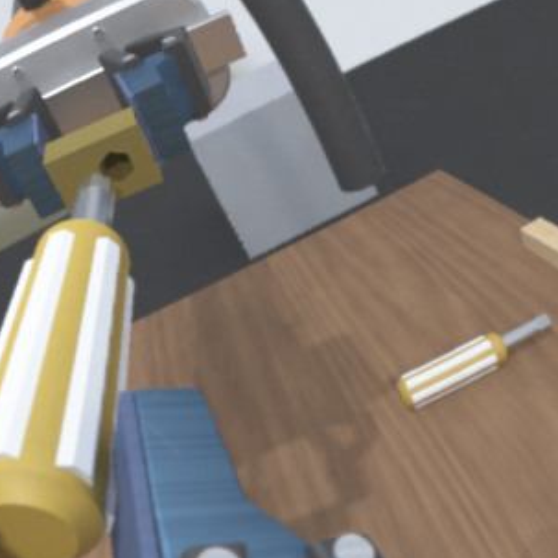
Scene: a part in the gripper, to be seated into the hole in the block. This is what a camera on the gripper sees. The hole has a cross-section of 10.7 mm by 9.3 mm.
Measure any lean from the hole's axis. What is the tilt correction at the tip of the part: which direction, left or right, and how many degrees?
Left, 6°
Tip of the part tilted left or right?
Right
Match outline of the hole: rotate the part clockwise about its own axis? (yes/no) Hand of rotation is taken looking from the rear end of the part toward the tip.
No
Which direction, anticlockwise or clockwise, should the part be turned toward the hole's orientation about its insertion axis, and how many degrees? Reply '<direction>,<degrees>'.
anticlockwise,11
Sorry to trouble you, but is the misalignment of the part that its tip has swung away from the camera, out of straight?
Yes
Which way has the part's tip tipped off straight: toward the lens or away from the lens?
Away from the lens, by 2°.
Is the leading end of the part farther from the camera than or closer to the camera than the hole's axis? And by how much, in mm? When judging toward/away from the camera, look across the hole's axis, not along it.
0.3 mm farther
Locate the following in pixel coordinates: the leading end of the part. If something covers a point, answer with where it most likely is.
[97, 188]
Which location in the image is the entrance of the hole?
[116, 167]
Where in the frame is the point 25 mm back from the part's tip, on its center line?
[88, 229]
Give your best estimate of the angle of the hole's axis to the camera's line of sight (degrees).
23
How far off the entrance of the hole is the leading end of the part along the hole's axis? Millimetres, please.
12.7 mm
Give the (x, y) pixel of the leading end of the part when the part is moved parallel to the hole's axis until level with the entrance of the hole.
[96, 170]
